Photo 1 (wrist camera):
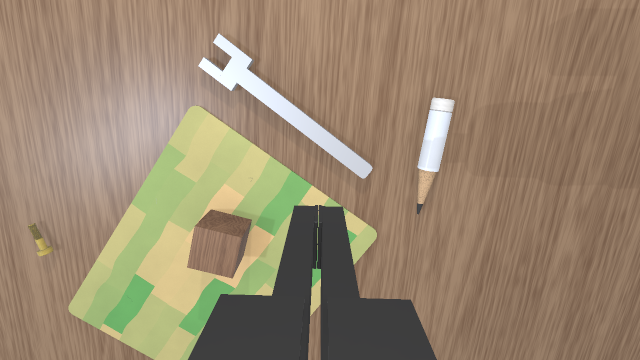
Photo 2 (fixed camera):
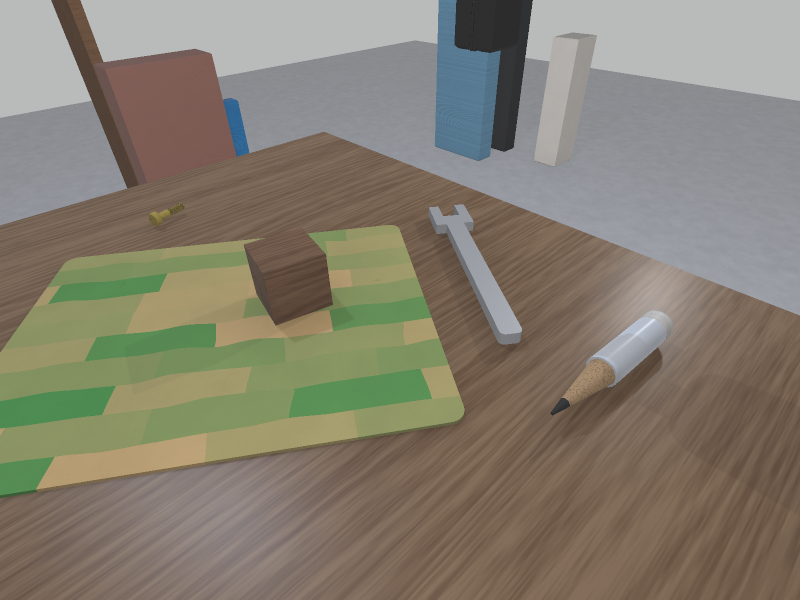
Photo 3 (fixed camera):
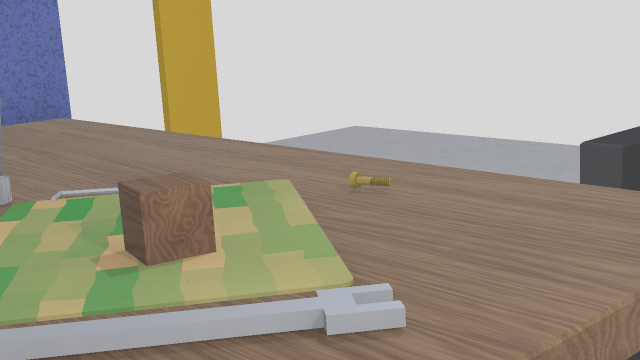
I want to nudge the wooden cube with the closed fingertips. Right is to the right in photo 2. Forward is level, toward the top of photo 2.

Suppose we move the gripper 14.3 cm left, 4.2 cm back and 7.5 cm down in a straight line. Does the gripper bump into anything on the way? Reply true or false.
false
